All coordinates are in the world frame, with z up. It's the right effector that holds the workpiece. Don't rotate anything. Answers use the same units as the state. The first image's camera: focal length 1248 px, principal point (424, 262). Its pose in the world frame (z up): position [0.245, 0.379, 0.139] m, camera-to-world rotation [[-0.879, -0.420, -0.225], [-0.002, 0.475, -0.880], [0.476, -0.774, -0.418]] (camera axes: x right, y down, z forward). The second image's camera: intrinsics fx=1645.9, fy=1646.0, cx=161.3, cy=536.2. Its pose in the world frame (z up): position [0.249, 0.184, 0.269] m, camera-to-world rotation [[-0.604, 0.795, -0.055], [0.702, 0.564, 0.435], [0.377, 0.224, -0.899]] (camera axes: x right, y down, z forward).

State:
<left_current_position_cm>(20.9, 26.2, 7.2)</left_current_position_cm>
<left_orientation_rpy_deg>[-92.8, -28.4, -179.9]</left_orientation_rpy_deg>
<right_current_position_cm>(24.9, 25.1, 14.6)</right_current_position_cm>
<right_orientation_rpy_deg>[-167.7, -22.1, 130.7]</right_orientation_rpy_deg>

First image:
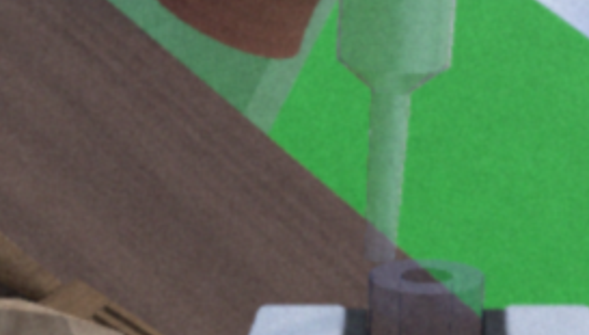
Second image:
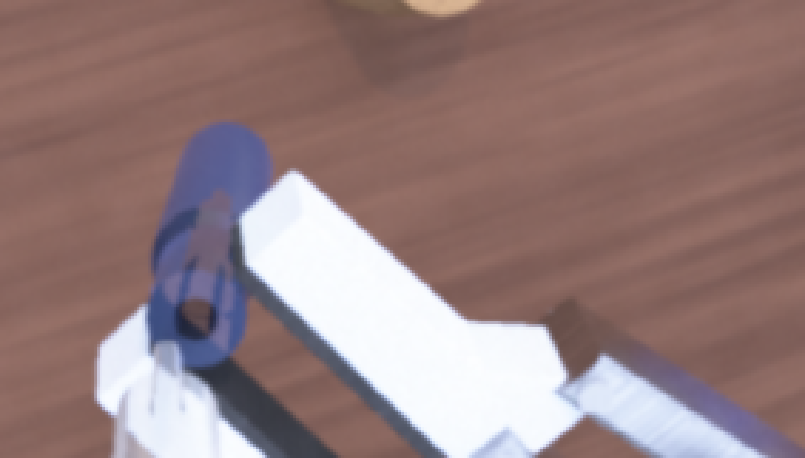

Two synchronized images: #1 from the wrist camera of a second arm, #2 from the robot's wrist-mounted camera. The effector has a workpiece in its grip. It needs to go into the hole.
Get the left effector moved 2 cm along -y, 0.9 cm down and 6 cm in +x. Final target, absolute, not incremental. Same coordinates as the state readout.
(26.9, 24.2, 6.3)
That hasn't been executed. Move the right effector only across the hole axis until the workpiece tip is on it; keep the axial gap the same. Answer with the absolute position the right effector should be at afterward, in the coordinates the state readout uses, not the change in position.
(24.4, 25.1, 14.8)
